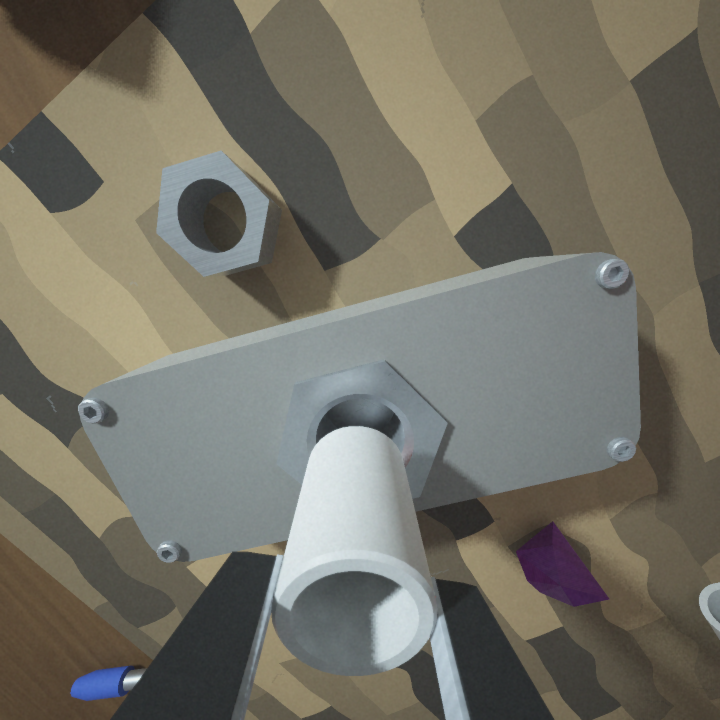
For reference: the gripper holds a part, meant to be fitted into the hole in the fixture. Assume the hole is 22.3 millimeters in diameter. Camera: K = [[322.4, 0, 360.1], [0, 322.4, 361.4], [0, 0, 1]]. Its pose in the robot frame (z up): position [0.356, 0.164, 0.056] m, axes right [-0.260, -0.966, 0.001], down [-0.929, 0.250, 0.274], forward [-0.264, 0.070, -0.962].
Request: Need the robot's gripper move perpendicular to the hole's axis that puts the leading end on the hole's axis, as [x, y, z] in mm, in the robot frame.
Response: [-0.4, -0.9, 0.0]
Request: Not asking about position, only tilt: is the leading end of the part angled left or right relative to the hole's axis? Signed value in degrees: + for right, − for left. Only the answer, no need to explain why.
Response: 0
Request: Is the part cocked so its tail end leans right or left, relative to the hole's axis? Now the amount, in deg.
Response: 0 degrees
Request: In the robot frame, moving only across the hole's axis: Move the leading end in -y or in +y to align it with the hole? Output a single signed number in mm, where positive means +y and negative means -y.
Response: -0.9
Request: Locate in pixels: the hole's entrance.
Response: [360, 443]
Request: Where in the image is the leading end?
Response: [356, 469]
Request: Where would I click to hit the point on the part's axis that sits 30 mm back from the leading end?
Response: [354, 614]
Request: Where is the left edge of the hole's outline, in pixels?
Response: [314, 443]
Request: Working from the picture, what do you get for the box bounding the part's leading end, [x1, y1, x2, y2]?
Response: [308, 426, 403, 509]
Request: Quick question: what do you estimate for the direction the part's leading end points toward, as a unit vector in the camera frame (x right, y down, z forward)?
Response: [-0.01, -0.28, 0.96]
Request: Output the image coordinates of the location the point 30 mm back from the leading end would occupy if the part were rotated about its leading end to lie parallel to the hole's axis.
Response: [352, 614]
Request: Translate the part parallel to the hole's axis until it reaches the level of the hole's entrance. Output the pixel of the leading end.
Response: [356, 443]
